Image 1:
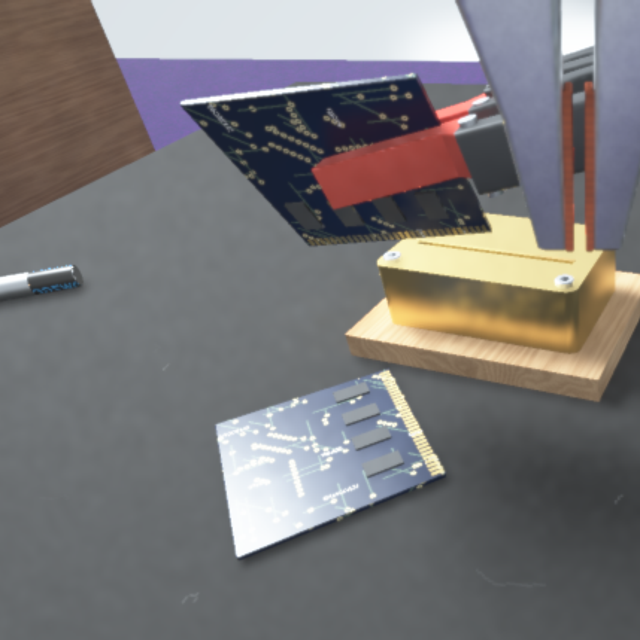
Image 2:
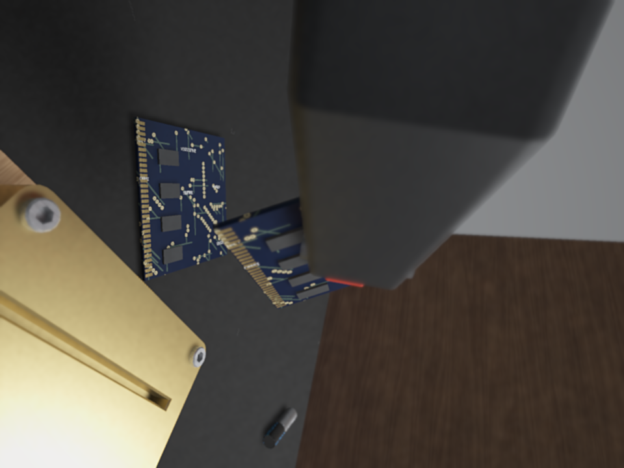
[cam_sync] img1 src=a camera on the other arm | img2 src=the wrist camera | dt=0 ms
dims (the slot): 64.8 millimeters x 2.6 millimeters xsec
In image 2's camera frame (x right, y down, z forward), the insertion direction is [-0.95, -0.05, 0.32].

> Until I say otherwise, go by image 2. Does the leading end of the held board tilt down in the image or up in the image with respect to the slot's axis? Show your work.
Leading end at (252,277)
10 mm back along its center line: (282,267)
If it were straight, that would be at (281,280)
The difference has a component of 13.7 px up in the image
At about 3.2 px/mm, that's 13.7 / 3.2 = 4.3 mm
Its rear end leans asin(4.3 / 10) = 25° that way, so its leading end points down in the image
=> down
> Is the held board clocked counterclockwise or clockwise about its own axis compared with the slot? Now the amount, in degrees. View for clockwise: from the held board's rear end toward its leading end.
counterclockwise, 13°
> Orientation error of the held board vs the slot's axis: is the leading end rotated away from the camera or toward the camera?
toward
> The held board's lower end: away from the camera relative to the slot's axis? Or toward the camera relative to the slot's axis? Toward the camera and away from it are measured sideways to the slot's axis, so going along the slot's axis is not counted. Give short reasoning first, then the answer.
Image 2: leading end at (252,277), slot at (100,364)
Image 1: leading end at (399,238), slot at (494,251)
Let g be the gap along the axis, d the offset away from image 2's camera, and s the offset downward in image 2
s ≈ -28.6 mm
In image 2 it looks 30.6 mm out along the axis: 0.71 g + 0.69 d + 0.14 s = 30.6
In image 1 it looks -30.1 mm across the axis (right is positive): -1.0 d + 0.08 s = -30.1
Solving: g = 21.7 mm, d = 27.8 mm
=> away
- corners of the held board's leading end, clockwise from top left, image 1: (313,242), (489,229), (488,233), (312,246)
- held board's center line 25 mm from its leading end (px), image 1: (363,186)
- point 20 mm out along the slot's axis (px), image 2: (168,379)
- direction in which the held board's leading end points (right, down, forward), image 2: [-0.95, 0.31, 0.00]
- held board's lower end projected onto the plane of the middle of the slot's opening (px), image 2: (195,271)
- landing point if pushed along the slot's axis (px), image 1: (411,294)
